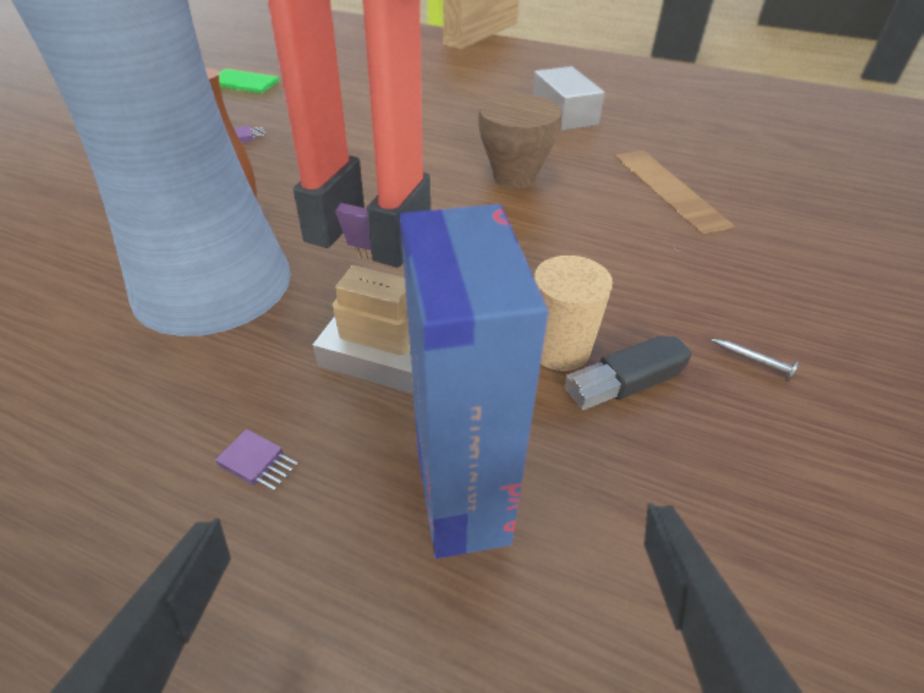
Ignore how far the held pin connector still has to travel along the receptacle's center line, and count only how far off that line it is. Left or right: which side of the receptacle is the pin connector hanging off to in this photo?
right
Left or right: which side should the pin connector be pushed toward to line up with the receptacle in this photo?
left
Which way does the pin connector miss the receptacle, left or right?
right
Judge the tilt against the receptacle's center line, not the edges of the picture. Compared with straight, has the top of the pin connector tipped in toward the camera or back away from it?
It has tipped 12 degrees in toward the camera.
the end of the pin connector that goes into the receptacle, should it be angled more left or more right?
left
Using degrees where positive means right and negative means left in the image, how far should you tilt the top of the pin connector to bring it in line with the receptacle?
7°
